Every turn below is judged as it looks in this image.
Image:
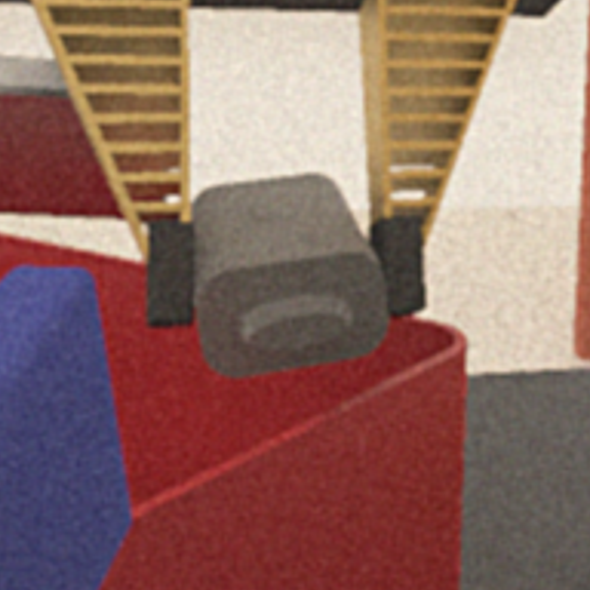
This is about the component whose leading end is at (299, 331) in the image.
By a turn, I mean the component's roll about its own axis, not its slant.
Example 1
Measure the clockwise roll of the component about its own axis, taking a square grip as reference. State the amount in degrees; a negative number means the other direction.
-7
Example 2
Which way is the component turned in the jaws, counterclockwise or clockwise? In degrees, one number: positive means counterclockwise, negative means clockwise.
7
